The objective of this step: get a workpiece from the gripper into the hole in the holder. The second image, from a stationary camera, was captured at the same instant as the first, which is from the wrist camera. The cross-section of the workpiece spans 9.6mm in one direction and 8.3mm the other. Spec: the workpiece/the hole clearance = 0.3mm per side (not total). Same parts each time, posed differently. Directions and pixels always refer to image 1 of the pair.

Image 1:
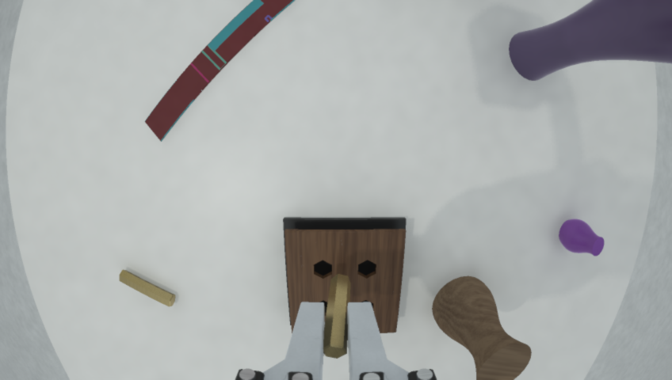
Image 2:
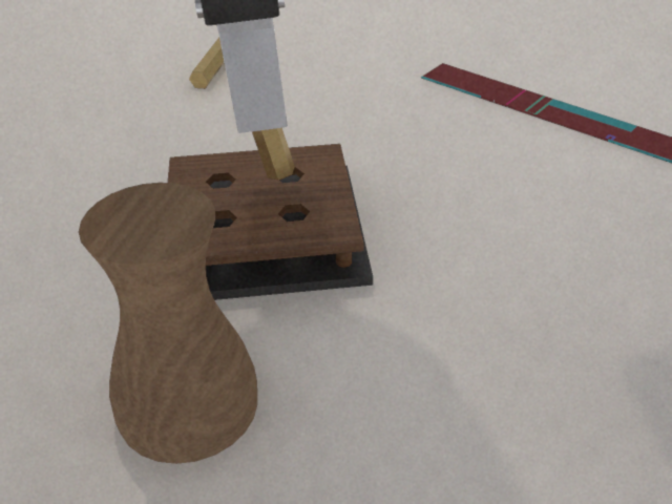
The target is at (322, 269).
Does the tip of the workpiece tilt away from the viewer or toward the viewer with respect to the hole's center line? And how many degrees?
Toward, 12.6°
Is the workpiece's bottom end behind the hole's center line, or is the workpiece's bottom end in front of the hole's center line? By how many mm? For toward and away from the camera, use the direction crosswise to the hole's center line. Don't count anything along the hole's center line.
Behind, 2 mm

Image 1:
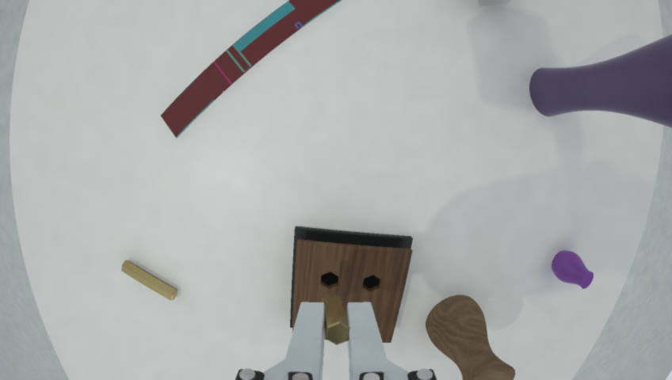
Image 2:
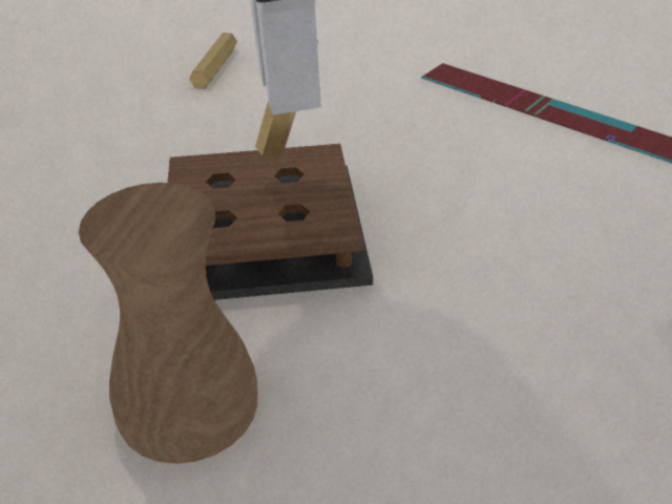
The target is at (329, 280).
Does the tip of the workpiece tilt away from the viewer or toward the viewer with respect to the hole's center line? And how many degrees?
Away, 18.1°
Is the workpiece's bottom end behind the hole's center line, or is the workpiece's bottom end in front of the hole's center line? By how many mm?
Behind, 6 mm
